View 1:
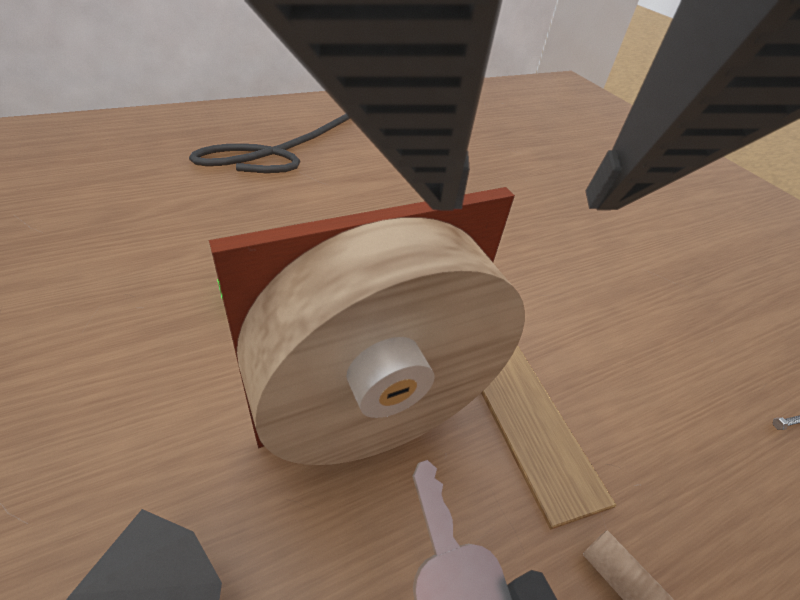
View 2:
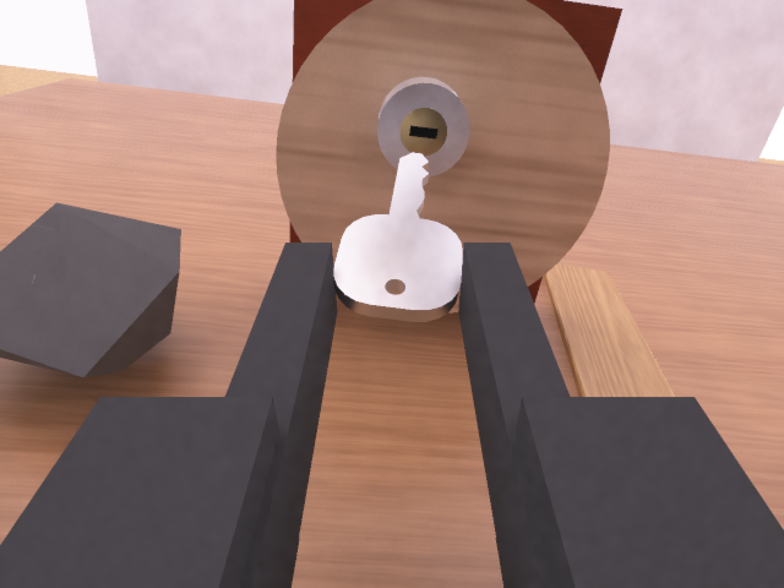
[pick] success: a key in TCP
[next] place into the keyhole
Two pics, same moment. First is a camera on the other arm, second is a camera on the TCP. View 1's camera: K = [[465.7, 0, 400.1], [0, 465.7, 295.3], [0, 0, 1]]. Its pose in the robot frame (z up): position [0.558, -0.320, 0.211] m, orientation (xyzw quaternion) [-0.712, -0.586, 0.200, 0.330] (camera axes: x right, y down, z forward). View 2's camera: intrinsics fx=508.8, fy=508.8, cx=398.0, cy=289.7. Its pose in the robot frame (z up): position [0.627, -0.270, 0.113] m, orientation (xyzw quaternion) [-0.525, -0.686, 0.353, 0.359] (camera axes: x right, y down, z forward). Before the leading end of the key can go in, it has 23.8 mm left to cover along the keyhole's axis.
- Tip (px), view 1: (422, 461)
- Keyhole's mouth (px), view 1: (398, 392)
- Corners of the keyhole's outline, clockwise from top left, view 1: (387, 393), (409, 386), (408, 391), (386, 399)
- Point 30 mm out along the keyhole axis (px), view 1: (441, 475)
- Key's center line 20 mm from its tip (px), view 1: (443, 533)
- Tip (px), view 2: (416, 157)
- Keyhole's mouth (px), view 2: (423, 132)
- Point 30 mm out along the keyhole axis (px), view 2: (429, 161)
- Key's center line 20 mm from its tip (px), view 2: (408, 210)
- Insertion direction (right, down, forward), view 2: [-0.01, -0.50, 0.87]
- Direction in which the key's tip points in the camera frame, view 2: [0.12, -0.76, 0.64]
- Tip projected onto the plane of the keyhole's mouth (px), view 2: (413, 135)
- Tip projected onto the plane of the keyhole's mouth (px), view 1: (390, 397)
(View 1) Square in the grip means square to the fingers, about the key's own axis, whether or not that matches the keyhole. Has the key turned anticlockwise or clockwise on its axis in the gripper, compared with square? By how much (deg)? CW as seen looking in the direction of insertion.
3° clockwise
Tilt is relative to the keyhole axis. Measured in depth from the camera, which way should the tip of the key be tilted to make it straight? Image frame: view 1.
Away from the camera
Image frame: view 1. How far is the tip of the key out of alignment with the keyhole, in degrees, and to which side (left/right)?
11 degrees, right
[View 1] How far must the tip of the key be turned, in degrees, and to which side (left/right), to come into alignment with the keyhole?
11 degrees, left
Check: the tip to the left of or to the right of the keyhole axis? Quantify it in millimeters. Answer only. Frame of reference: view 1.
3 mm left
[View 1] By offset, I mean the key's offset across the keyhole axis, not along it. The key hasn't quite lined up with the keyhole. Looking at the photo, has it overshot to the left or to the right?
It has overshot to the left.
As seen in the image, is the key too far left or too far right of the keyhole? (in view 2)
Too far left
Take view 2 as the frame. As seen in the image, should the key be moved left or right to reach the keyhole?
Right
